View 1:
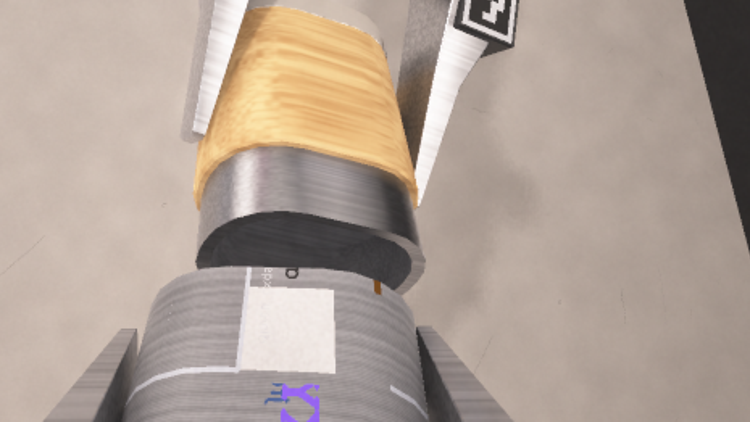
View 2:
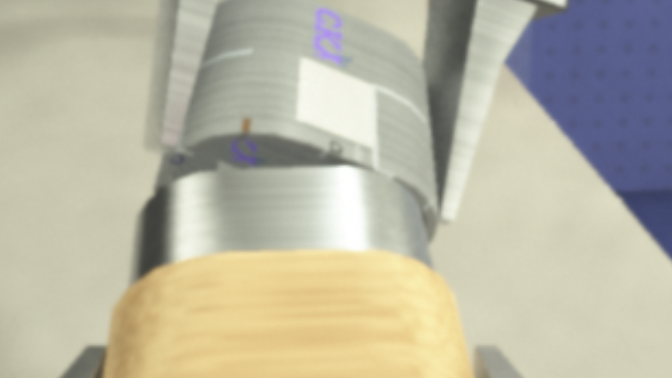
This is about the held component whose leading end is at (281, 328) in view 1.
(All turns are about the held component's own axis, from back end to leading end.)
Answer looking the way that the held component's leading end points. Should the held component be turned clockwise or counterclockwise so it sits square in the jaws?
clockwise
